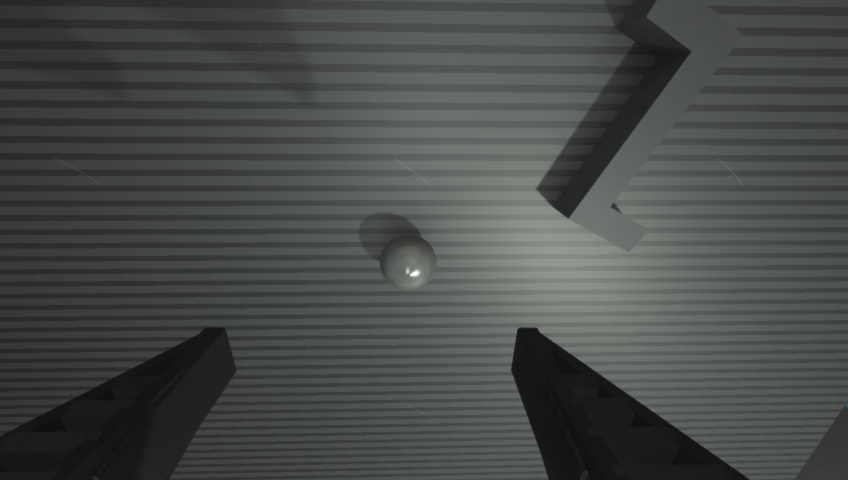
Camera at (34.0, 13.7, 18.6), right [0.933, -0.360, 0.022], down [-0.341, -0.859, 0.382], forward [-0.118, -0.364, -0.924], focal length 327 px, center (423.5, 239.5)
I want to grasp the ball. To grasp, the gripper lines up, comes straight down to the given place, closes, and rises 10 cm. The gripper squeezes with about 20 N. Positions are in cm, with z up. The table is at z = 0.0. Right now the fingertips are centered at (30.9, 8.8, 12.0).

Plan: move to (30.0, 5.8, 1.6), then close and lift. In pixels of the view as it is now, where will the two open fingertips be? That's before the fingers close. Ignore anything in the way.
(340, 267) and (462, 268)

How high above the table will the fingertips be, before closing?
1.6 cm

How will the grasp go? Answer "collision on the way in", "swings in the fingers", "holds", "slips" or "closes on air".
holds
